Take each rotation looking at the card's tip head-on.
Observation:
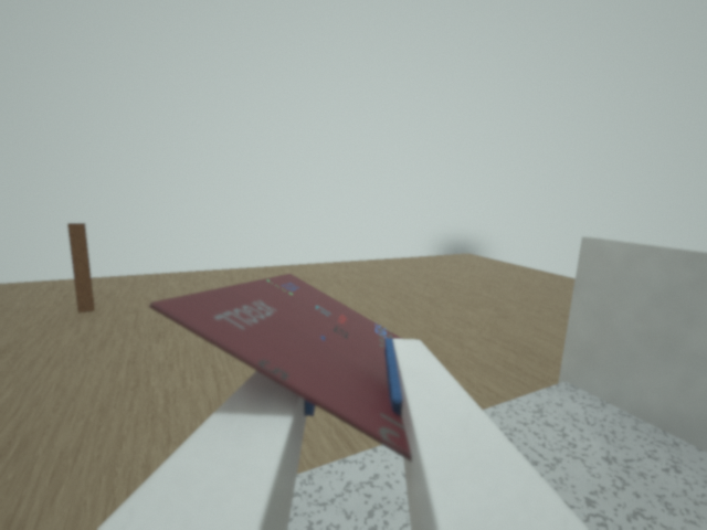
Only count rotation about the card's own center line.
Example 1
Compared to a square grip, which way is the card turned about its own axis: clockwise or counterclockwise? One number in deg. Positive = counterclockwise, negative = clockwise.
28

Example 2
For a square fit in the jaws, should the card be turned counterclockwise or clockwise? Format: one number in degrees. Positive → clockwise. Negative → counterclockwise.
28
